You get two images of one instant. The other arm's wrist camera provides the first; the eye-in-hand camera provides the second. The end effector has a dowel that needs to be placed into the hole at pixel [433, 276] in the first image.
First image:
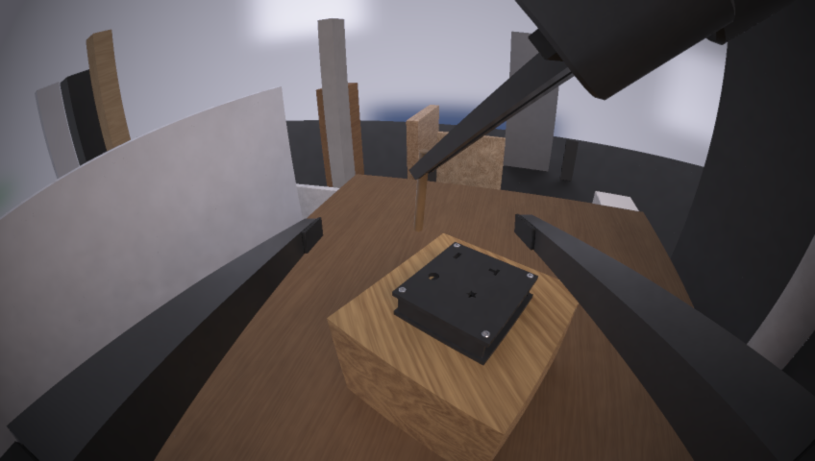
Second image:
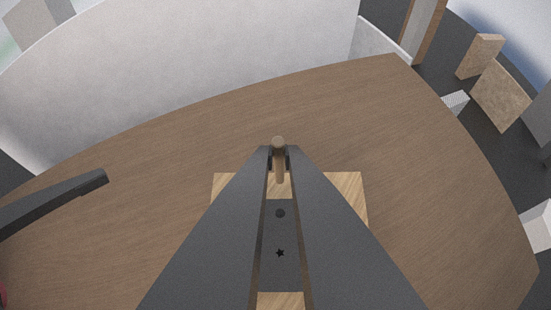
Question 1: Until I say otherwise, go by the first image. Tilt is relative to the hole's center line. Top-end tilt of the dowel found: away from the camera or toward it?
The top end is tilted 4° toward the camera.
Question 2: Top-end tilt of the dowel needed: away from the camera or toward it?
The top end needs tilting 4° away from the camera.
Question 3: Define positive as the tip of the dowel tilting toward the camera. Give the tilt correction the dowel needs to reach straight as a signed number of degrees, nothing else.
4
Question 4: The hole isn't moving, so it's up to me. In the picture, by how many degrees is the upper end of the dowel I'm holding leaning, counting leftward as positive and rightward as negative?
-4°
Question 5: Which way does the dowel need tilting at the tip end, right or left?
Right
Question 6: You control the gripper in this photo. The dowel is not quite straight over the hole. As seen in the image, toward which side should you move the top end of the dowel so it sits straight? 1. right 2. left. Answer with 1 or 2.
2
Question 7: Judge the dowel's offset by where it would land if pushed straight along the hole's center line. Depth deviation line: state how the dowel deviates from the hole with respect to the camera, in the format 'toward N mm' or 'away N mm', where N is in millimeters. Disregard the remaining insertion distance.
away 9.0 mm
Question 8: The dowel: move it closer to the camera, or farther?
Closer
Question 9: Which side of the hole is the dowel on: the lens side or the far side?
the far side
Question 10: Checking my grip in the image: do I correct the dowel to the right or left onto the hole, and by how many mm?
Right, 12.1 mm
